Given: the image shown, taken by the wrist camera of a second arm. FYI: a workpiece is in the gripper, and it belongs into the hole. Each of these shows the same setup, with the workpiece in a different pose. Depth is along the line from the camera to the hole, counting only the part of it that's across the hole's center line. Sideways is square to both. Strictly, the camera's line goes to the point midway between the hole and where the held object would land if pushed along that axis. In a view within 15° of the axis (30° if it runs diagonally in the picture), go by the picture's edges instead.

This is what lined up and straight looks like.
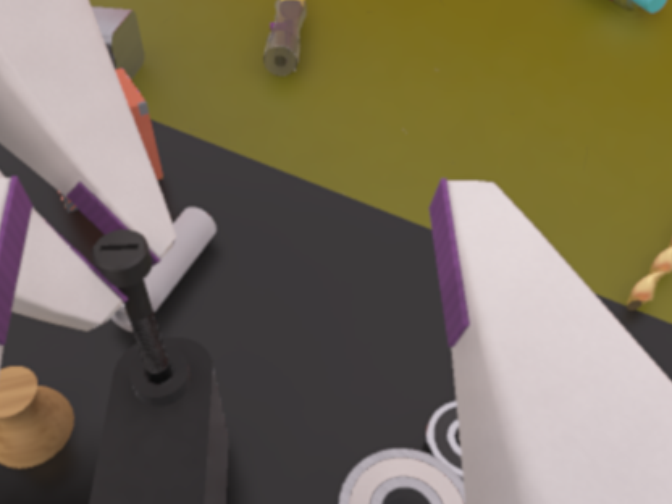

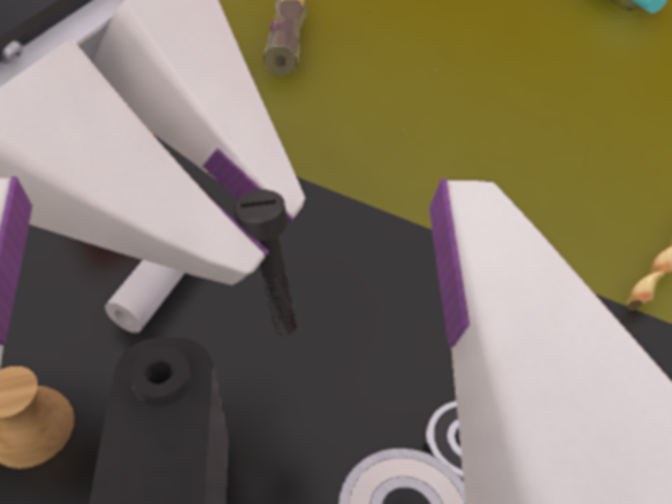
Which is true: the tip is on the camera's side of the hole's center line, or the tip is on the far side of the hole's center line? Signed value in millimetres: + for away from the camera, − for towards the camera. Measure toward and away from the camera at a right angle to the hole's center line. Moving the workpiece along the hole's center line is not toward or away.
5

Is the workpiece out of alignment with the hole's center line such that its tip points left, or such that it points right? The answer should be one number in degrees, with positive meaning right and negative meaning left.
5

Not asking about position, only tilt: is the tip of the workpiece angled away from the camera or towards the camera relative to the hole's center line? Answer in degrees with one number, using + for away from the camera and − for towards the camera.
-5
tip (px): [285, 328]
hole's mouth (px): [159, 371]
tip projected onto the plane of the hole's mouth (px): [286, 331]

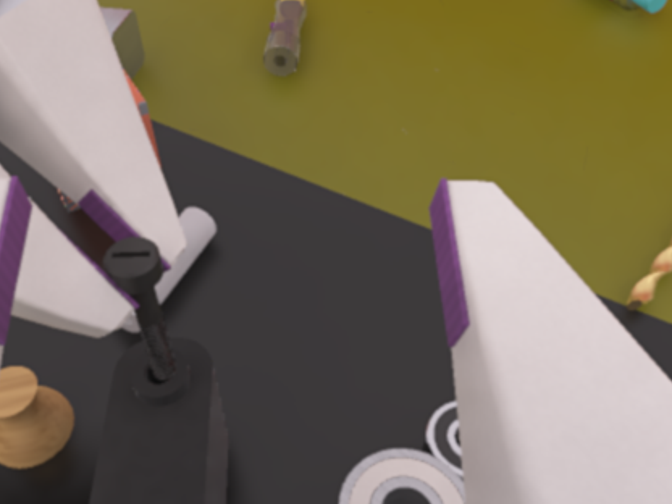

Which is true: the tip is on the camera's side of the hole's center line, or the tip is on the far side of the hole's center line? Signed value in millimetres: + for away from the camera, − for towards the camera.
-1

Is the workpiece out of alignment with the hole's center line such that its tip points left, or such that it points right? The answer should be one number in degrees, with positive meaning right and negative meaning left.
0

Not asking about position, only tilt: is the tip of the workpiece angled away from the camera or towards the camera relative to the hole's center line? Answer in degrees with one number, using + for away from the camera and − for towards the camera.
0
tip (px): [165, 370]
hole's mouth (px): [159, 371]
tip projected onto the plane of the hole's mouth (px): [166, 374]
